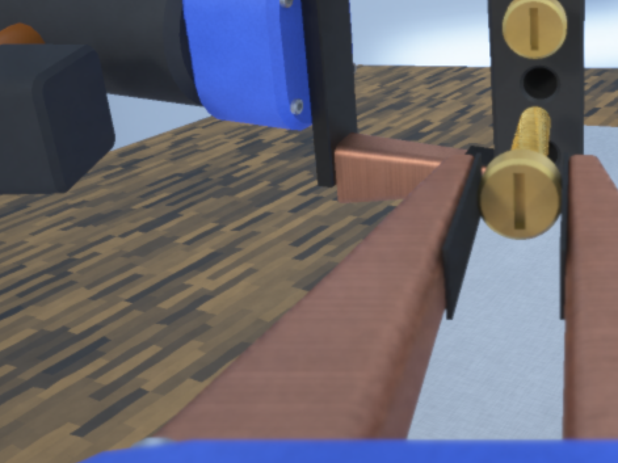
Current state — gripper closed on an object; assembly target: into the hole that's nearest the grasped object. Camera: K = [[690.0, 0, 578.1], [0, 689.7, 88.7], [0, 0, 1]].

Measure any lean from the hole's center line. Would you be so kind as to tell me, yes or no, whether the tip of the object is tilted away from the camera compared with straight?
Yes
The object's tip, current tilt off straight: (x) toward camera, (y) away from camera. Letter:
y
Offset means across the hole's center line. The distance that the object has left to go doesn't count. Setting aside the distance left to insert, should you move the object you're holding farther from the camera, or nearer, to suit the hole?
Nearer
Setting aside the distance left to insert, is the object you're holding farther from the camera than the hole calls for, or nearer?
Farther
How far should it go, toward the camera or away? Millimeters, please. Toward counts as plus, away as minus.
+3 mm
